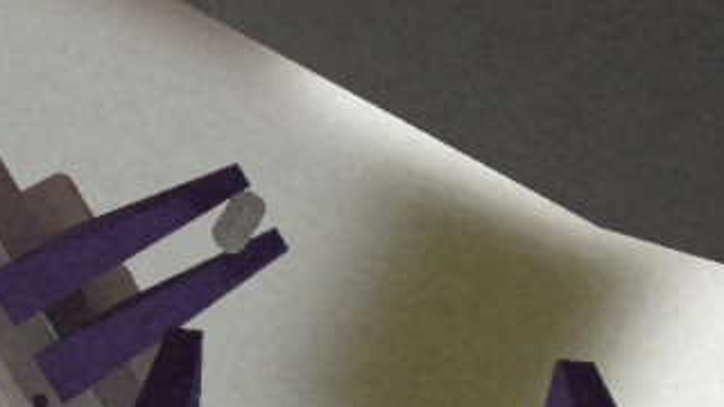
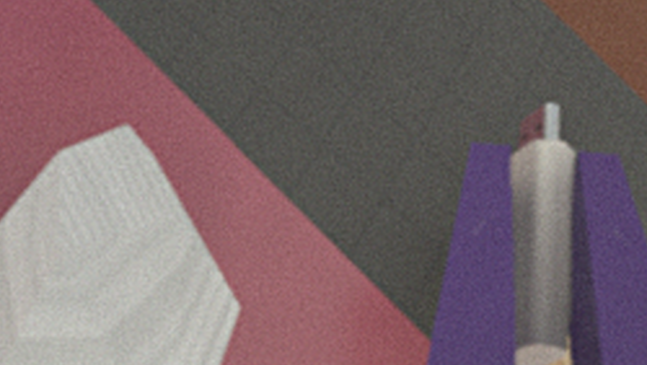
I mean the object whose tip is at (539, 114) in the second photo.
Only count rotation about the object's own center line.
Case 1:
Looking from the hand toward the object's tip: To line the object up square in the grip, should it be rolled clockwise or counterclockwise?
Counterclockwise
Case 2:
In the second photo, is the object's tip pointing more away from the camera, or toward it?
Away
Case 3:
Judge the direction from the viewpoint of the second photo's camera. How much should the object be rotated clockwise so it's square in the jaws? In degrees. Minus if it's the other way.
-26
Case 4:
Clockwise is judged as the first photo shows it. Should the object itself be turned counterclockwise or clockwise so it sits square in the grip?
Clockwise
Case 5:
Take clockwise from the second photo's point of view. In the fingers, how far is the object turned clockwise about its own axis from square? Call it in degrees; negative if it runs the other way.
26
